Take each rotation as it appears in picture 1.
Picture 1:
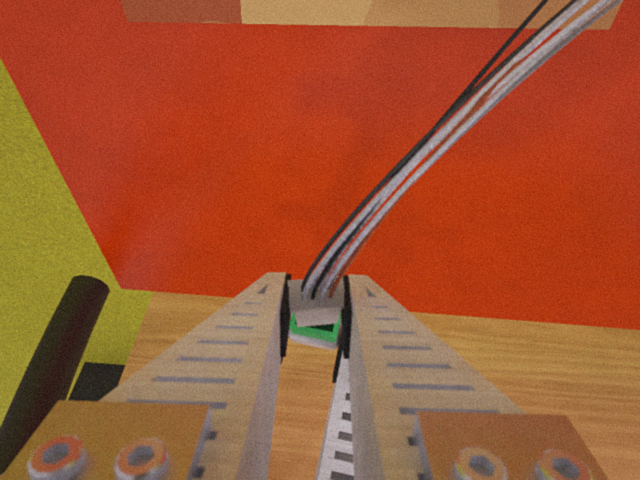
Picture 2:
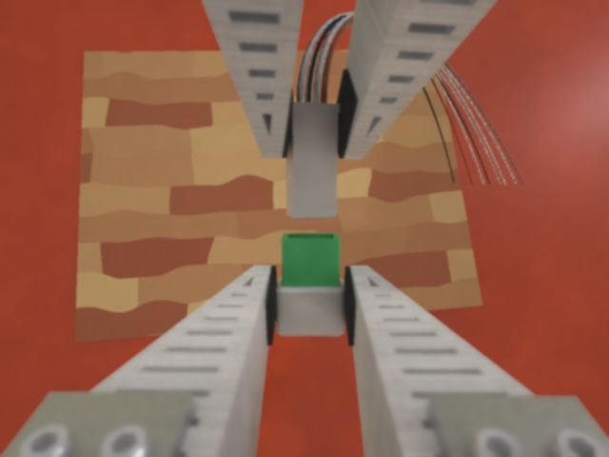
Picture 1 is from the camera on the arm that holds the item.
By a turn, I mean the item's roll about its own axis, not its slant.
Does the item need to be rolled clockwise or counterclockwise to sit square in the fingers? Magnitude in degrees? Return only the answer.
clockwise, 7°
